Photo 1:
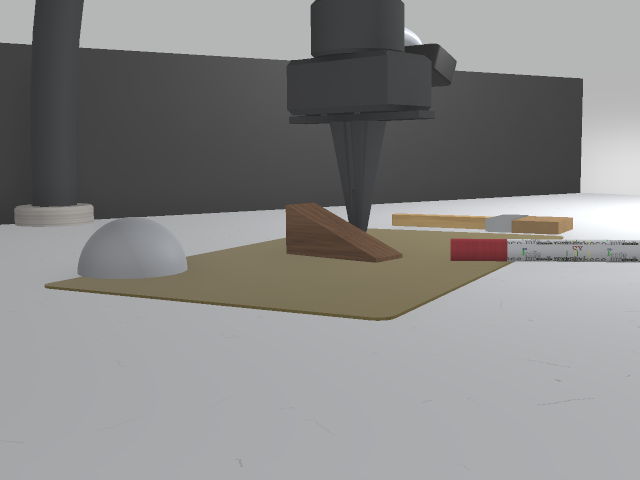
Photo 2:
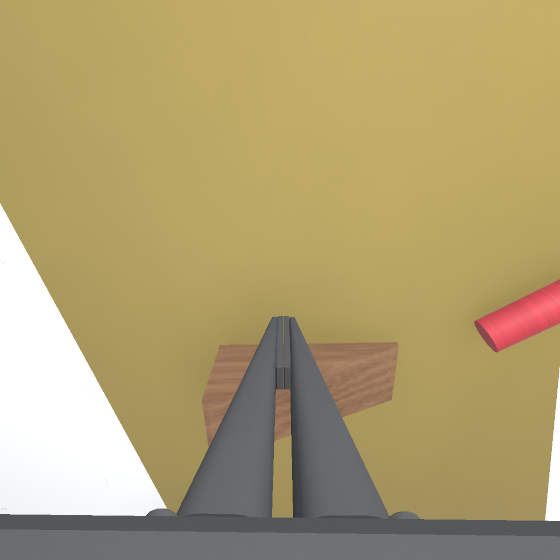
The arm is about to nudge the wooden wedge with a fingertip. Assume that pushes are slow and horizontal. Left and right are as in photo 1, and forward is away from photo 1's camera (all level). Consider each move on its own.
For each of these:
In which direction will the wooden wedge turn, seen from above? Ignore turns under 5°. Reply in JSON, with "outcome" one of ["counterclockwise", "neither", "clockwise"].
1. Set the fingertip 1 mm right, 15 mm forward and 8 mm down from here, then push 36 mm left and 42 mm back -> {"outcome": "counterclockwise"}
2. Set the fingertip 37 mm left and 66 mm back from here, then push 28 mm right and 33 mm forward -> {"outcome": "counterclockwise"}
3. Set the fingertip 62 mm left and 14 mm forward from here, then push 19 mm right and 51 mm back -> {"outcome": "counterclockwise"}
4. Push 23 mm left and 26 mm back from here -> {"outcome": "neither"}
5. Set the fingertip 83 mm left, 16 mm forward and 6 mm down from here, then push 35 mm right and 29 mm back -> {"outcome": "neither"}
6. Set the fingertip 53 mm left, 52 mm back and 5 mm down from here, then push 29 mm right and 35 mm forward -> {"outcome": "clockwise"}
